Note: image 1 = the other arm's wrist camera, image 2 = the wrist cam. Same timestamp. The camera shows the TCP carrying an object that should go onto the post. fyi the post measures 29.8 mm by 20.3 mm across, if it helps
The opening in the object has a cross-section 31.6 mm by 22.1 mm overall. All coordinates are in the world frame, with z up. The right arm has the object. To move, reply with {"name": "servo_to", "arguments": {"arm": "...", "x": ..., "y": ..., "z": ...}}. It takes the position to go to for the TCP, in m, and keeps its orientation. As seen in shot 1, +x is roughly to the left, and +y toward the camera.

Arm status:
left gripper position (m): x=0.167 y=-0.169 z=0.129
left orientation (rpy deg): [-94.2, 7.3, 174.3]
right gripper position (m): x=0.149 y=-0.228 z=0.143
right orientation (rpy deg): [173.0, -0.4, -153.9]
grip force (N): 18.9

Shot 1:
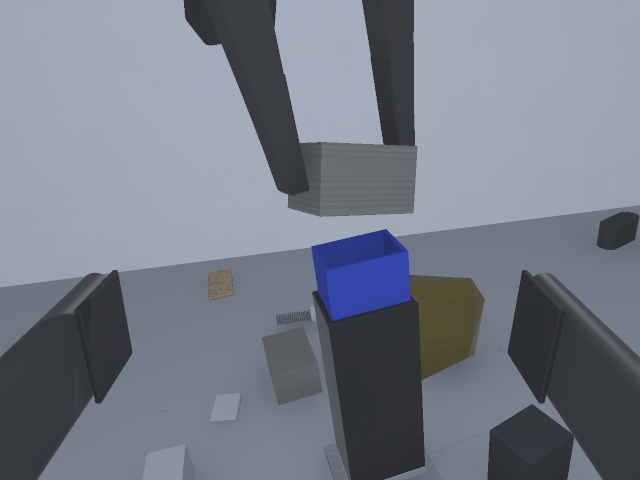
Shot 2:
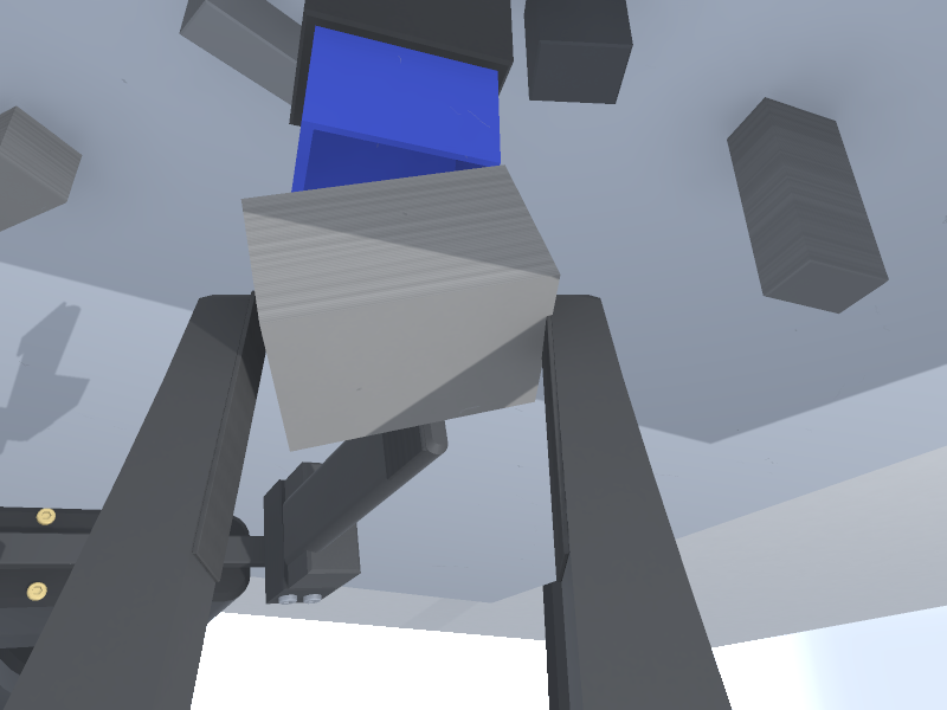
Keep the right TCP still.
{"name": "servo_to", "arguments": {"arm": "right", "x": 0.149, "y": -0.228, "z": 0.143}}
